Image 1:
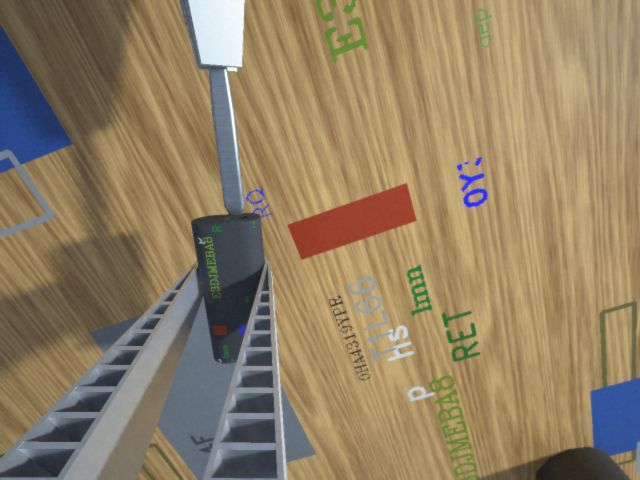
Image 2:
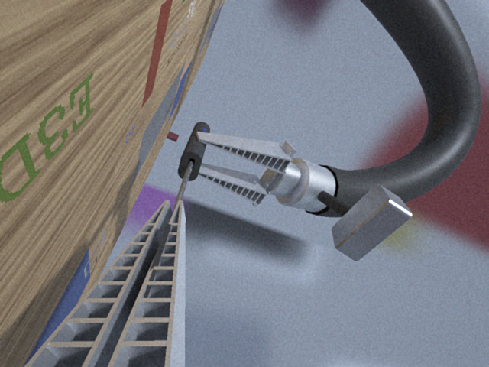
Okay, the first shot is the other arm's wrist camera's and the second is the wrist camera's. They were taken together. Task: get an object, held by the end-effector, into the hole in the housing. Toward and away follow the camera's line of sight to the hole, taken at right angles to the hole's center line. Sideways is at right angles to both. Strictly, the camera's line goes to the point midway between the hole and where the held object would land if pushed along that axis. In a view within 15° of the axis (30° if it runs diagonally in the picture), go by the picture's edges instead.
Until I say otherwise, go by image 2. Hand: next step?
It's lined up and straight, so guide it straight in.
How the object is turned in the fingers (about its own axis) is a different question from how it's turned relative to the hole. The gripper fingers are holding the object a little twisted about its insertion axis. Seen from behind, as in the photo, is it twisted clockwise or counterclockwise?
Clockwise
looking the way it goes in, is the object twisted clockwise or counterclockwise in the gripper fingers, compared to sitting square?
clockwise
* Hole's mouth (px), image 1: (236, 217)
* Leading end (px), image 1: (235, 214)
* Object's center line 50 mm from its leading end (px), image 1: (221, 95)
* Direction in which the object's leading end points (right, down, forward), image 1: [0.03, 0.95, 0.31]
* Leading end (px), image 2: (190, 164)
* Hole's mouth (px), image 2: (191, 163)
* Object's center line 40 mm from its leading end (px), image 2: (181, 191)
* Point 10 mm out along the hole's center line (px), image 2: (189, 169)
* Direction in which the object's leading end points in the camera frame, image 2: [-0.02, -0.57, 0.82]
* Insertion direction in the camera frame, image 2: [-0.02, -0.57, 0.82]
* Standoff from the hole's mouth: 2 mm
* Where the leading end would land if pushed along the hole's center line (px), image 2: (191, 163)
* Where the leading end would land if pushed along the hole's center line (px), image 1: (236, 217)
